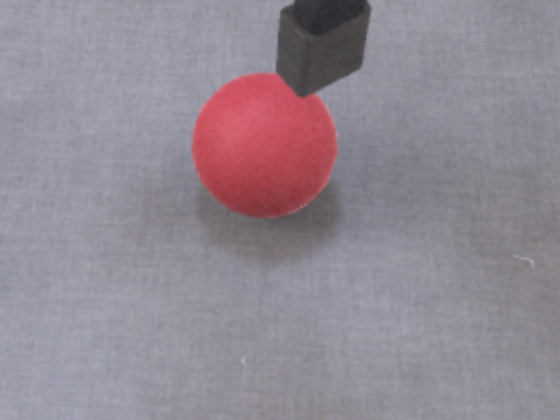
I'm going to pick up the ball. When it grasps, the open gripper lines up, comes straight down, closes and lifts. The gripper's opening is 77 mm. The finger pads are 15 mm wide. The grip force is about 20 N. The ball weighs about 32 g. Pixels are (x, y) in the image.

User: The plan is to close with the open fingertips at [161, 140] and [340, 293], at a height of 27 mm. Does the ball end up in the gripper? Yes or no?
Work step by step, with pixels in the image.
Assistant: Way in: clear.
The fingers overlap it by 12 mm from their tips.
They only catch its edge, so the first finger pushes it aside.
Answer: No
